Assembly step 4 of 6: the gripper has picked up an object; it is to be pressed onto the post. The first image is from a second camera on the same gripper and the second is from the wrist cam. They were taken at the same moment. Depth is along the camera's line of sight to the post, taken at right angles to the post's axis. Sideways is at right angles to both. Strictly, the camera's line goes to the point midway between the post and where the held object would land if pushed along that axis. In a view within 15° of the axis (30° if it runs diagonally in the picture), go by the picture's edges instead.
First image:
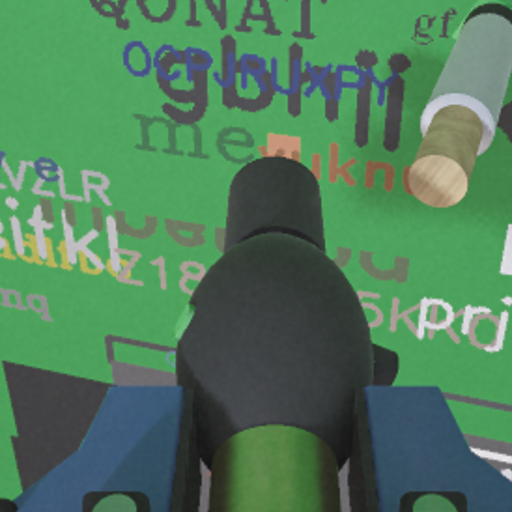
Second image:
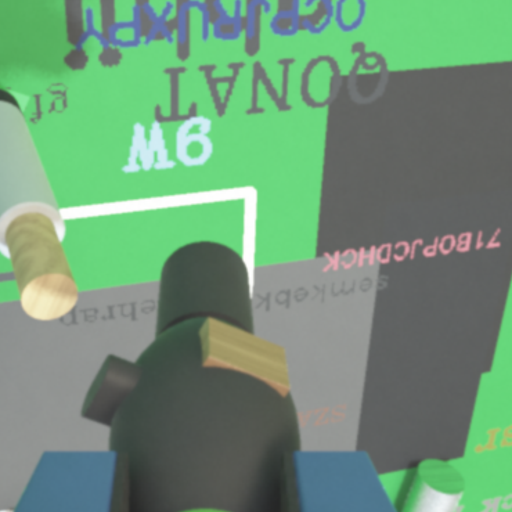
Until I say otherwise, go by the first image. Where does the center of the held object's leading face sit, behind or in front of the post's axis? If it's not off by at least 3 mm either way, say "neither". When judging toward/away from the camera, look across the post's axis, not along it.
behind

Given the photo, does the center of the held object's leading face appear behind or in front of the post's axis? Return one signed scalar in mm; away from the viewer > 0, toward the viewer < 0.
13.8

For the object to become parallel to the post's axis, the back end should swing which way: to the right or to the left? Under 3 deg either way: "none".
left
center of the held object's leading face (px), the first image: (274, 194)
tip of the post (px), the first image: (437, 181)
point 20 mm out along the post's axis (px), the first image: (416, 239)
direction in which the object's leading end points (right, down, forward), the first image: [0.00, -0.48, 0.88]
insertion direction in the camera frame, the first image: [0.34, -0.41, 0.84]
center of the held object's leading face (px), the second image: (204, 277)
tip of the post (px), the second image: (50, 296)
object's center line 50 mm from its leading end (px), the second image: (204, 484)
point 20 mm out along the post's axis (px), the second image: (71, 364)
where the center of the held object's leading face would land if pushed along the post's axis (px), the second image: (189, 252)
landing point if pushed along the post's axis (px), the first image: (290, 172)
